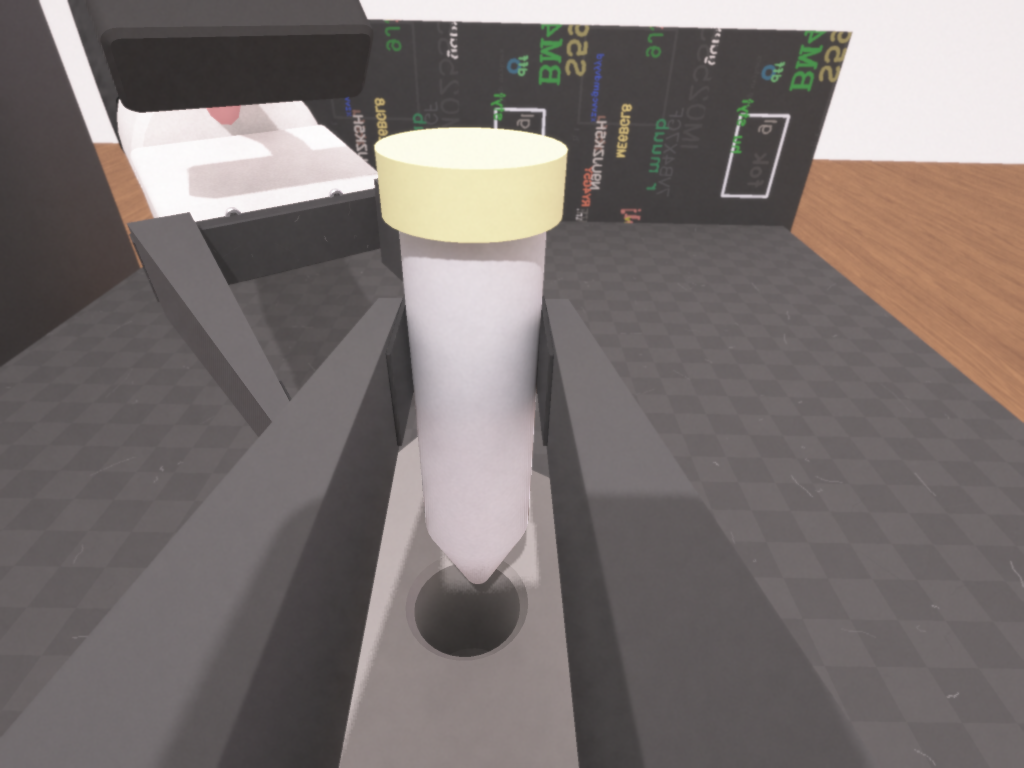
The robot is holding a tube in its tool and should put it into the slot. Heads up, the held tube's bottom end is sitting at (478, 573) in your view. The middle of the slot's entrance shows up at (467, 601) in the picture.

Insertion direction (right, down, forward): [-0.02, 0.83, 0.56]
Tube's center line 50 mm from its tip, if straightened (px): (474, 413)
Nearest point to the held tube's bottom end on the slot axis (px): (466, 581)
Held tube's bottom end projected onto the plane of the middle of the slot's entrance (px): (478, 593)
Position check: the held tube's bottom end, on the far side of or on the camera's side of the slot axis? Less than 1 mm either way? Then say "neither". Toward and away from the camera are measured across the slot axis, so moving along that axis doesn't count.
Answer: Far side
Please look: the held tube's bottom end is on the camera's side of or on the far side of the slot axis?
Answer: Far side
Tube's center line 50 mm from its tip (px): (475, 413)
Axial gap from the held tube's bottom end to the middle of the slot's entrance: 8 mm
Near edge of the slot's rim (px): (468, 652)
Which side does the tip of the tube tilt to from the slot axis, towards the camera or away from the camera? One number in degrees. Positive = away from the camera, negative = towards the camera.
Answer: 0.1
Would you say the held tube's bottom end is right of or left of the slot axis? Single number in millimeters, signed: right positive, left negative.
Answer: 3
